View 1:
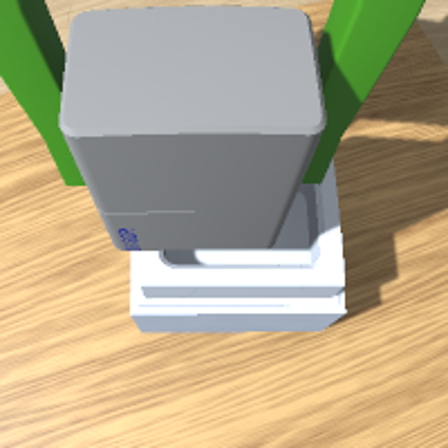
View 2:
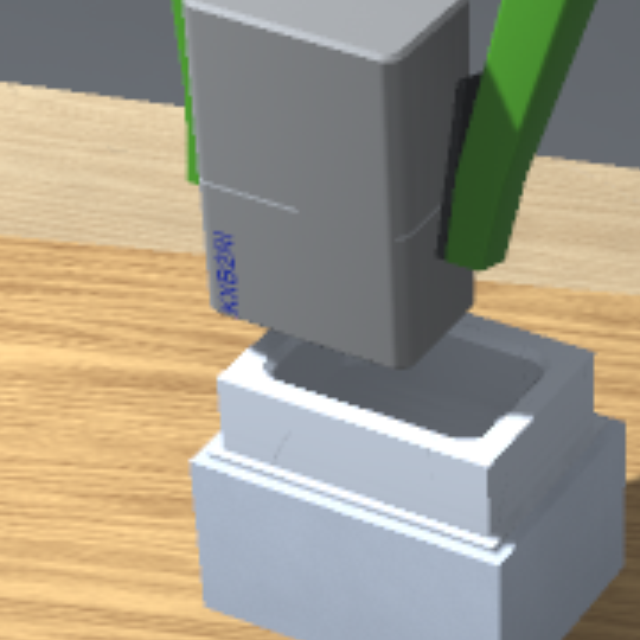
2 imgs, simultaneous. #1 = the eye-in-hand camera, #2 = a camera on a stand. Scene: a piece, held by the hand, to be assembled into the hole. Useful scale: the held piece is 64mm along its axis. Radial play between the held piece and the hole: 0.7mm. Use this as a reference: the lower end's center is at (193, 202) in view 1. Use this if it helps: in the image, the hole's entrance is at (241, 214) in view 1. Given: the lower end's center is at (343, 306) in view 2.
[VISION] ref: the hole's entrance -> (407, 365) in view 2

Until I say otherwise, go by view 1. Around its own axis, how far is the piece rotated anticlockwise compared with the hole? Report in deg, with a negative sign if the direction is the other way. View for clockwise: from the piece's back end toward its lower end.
0.0
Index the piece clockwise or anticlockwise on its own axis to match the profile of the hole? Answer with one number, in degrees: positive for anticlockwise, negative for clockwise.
0.0
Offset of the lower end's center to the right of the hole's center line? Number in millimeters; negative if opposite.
-13.8
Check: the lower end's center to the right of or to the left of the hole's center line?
left
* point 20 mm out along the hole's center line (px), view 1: (247, 186)
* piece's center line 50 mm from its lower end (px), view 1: (192, 103)
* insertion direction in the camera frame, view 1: [0.05, 0.20, 0.98]
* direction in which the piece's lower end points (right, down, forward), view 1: [0.05, 0.20, 0.98]
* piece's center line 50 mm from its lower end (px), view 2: (329, 65)
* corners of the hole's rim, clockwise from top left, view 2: (263, 370), (343, 294), (549, 359), (473, 439)
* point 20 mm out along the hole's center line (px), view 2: (403, 273)
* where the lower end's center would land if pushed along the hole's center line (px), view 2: (345, 344)
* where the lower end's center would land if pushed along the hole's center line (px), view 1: (194, 213)
